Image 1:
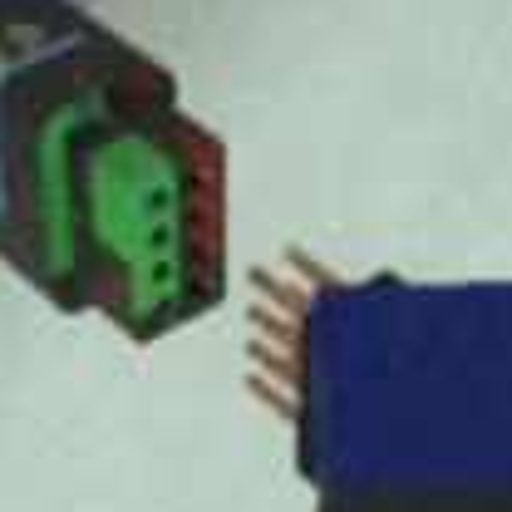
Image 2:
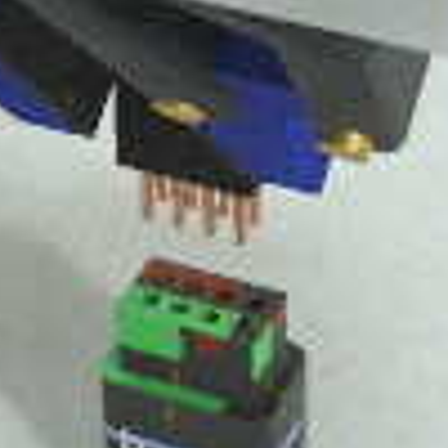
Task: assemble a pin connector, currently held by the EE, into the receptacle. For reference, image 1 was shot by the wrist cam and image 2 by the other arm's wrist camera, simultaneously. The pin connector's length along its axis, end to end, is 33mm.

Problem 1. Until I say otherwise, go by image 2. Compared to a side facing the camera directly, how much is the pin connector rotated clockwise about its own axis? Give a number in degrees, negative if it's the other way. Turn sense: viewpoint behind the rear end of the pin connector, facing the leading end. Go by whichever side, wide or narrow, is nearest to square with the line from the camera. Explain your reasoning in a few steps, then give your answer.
Across its leading end, its midline runs from (151, 205) to (252, 233)
Square to the camera, that would run from (145, 221) to (257, 217)
So it's rolled about 26° clockwise
Final answer: 26
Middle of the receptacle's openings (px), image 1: (180, 246)
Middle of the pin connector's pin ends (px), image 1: (270, 318)
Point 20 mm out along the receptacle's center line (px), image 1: (355, 382)
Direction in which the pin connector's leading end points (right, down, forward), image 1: [-0.62, -0.56, 0.55]
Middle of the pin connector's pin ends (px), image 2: (201, 219)
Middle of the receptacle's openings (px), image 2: (202, 300)
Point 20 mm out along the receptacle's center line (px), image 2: (198, 146)
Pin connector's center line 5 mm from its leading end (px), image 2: (200, 180)
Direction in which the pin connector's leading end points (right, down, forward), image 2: [-0.01, 0.88, 0.47]
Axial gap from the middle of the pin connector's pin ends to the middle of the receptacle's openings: 10.7 mm
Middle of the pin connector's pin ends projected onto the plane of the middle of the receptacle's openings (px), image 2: (203, 300)
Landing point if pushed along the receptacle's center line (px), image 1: (179, 247)
